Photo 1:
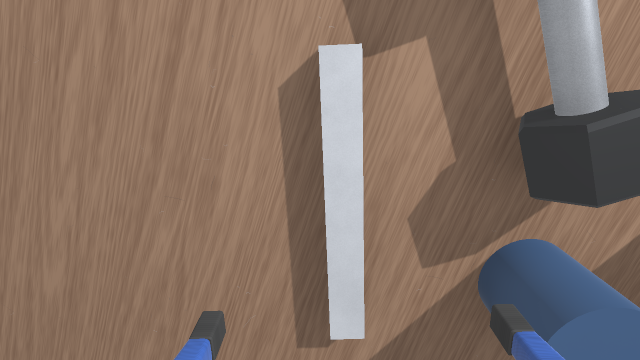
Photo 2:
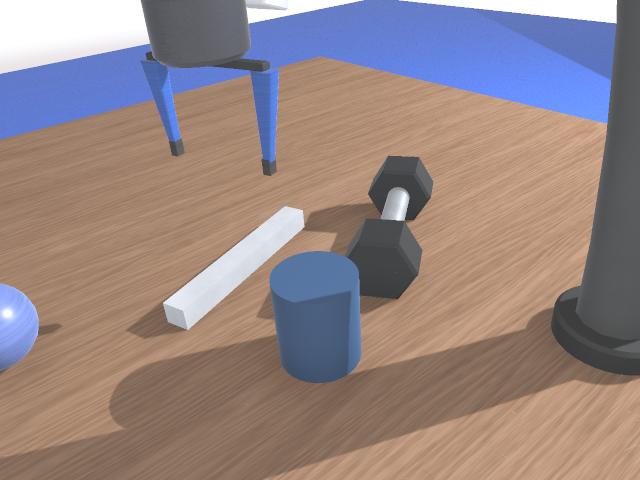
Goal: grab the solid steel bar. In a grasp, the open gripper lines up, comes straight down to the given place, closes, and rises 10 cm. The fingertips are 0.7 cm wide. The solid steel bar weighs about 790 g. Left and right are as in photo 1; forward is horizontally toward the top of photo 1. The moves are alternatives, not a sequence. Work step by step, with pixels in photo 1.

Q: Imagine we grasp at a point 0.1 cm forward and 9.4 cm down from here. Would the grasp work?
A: Open fingertips: [264, 220] and [422, 216]
Their height above the table: 2.5 cm
Way in: clear.
Between the pads: nothing. They close 0.3 cm short of it.
Answer: No.

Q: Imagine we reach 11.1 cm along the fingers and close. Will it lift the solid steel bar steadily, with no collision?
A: Open fingertips: [269, 211] and [416, 207]
Their height above the table: 0.8 cm
Way in: clear.
The fingers overlap it by 1.4 cm from their tips.
Width at the pads: 2.3 cm
Once gripped, the pads press on it head-on.
Weight: about 790 g
Center of mass: [343, 203], 0.5 cm horizontally from the middle of where it's gripped
The pads can hold that.
Answer: Yes.

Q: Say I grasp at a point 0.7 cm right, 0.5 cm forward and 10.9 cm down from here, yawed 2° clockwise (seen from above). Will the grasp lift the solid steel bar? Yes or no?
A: Open fingertips: [278, 203] and [427, 204]
Their height above the table: 1.0 cm
Way in: clear.
The fingers overlap it by 1.2 cm from their tips.
Width at the pads: 2.3 cm
Once gripped, the pads press on it head-on.
Weight: about 790 g
Center of mass: [343, 203], 0.0 cm horizontally from the middle of where it's gripped
The pads can hold that.
Answer: Yes

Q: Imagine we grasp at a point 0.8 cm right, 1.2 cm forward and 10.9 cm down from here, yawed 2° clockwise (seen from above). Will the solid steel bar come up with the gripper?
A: Open fingertips: [280, 192] and [430, 193]
Their height above the table: 1.0 cm
Way in: clear.
The fingers overlap it by 1.2 cm from their tips.
Width at the pads: 2.3 cm
Once gripped, the pads press on it head-on.
Weight: about 790 g
Center of mass: [343, 203], 0.7 cm horizontally from the middle of where it's gripped
The pads can hold that.
Answer: Yes

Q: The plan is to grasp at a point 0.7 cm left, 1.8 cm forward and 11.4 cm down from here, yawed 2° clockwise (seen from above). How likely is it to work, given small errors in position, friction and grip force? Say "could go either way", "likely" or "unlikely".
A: Open fingertips: [257, 181] and [406, 182]
Their height above the table: 0.5 cm
Way in: clear.
The fingers overlap it by 1.7 cm from their tips.
Width at the pads: 2.4 cm
Once gripped, the pads press on it about 5° from head-on.
Weight: about 790 g
Center of mass: [343, 203], 1.3 cm horizontally from the middle of where it's gripped
The pads can hold that.
Answer: likely

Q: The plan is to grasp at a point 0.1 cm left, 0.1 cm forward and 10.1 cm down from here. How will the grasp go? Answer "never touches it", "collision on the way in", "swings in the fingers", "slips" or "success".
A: Open fingertips: [265, 216] and [418, 211]
Their height above the table: 1.8 cm
Way in: clear.
The fingers overlap it by 0.4 cm from their tips.
Width at the pads: 2.3 cm
Once gripped, the pads press on it head-on.
Weight: about 790 g
Center of mass: [343, 203], 0.4 cm horizontally from the middle of where it's gripped
The pads can hold that.
Answer: success
